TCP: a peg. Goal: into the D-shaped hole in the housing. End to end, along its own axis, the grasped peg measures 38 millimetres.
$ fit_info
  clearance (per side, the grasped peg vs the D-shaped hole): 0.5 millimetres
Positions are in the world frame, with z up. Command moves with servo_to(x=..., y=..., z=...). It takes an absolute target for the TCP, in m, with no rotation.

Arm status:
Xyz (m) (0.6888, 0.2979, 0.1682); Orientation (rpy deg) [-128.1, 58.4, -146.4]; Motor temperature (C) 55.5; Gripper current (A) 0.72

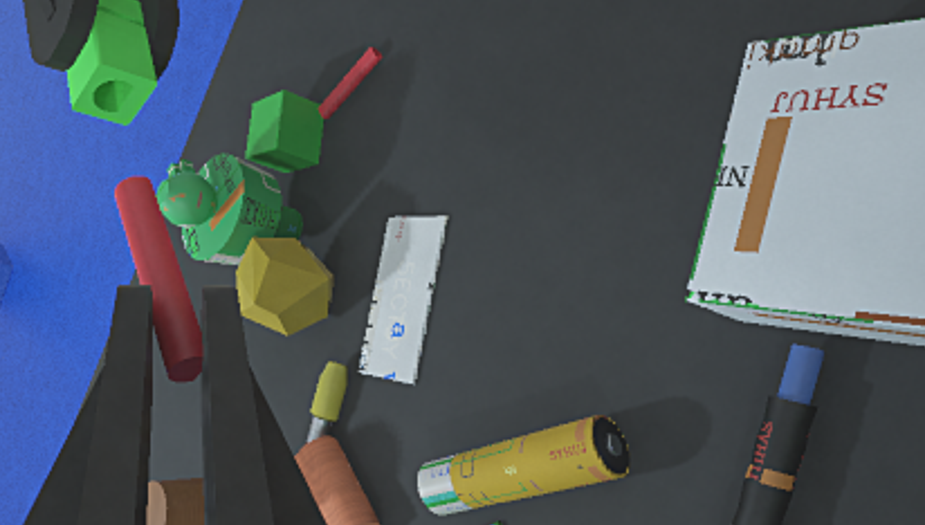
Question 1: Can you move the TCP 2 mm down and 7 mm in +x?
servo_to(x=0.6958, y=0.2979, z=0.1662)
